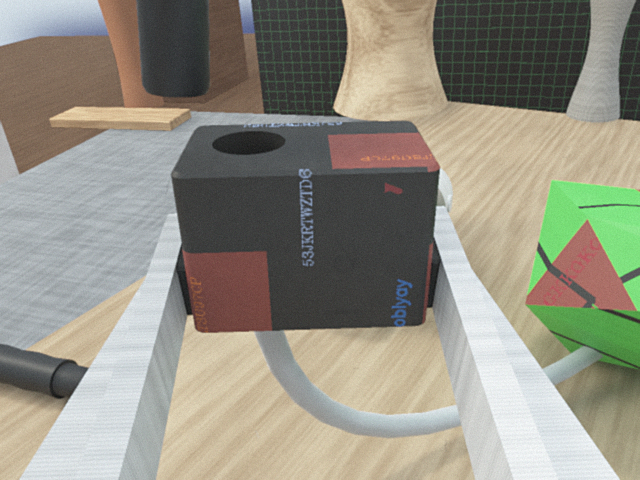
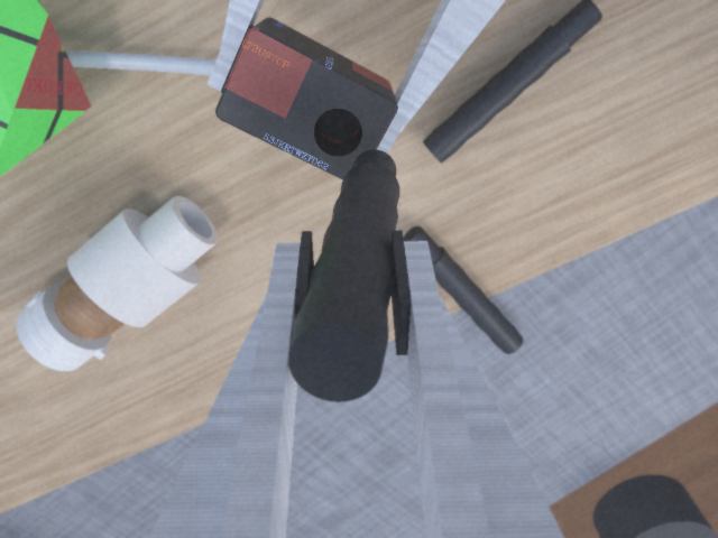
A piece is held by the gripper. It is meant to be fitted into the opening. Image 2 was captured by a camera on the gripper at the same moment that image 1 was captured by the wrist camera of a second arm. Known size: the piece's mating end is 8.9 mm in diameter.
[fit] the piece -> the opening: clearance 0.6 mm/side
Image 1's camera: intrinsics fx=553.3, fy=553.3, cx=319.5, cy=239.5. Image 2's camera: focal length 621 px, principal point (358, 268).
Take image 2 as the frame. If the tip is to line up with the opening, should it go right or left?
Left
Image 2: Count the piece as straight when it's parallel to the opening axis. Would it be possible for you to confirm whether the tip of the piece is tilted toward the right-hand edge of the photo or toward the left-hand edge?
It is tilted toward the right-hand edge.
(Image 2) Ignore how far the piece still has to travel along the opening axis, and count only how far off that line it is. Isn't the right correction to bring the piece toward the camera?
Yes
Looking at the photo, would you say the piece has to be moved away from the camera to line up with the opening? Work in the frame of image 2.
No
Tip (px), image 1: (176, 91)
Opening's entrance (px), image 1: (249, 142)
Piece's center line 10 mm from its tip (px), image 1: (173, 11)
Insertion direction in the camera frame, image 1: [0.02, 0.88, 0.48]
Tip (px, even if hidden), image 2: (374, 169)
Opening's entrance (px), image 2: (338, 132)
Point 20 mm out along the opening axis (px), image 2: (336, 160)
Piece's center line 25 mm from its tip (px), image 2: (365, 215)
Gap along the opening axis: 6.8 mm
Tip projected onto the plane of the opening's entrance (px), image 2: (373, 159)
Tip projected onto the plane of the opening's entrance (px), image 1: (183, 139)
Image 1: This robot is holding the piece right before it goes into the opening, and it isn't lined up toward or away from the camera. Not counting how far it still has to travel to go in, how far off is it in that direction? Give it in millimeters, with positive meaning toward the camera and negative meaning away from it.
-3.2 mm
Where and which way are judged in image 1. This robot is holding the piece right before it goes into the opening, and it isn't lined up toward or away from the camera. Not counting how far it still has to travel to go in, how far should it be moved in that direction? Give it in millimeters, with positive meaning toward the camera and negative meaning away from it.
+3.2 mm
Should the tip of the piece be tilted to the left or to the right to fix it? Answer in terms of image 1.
The tip should be tilted to the right.
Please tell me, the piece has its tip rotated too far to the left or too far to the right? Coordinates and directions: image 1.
Too far to the left.
